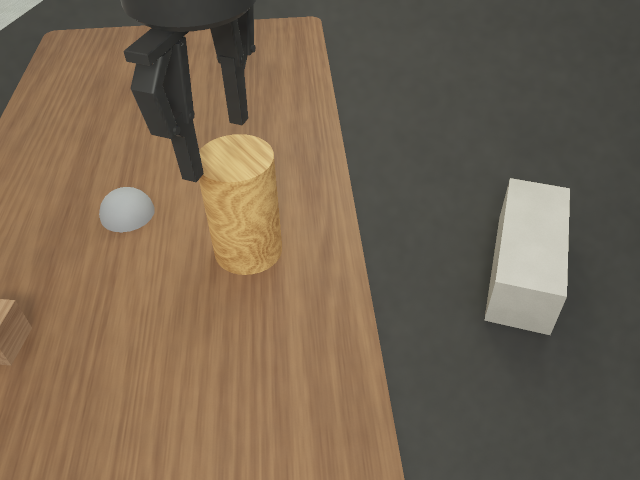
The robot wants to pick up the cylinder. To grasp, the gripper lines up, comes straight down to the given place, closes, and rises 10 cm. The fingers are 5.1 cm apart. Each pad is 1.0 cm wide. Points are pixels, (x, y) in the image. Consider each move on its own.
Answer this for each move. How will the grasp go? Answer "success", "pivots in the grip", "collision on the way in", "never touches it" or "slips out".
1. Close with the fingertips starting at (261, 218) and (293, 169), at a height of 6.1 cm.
slips out
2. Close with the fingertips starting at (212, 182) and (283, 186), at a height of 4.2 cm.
slips out
